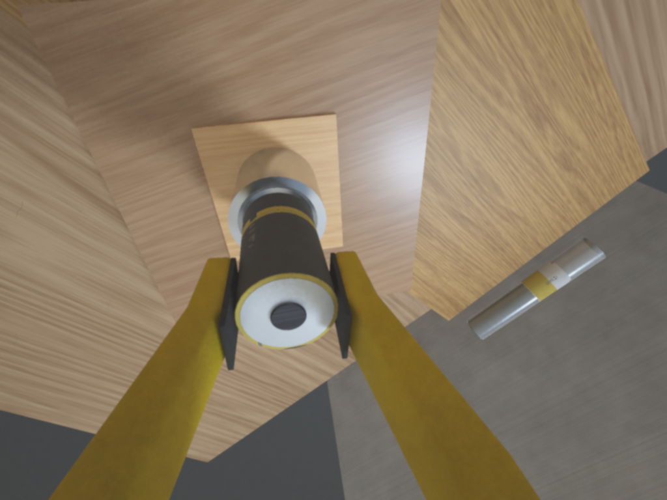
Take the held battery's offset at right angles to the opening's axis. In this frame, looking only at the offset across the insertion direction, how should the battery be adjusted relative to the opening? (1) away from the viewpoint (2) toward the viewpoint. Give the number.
1
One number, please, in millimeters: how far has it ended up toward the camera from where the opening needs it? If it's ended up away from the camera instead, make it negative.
+3 mm
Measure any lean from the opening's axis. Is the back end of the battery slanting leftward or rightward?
It slants rightward.
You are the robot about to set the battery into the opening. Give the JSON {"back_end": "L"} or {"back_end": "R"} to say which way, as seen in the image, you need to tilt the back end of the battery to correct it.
{"back_end": "L"}
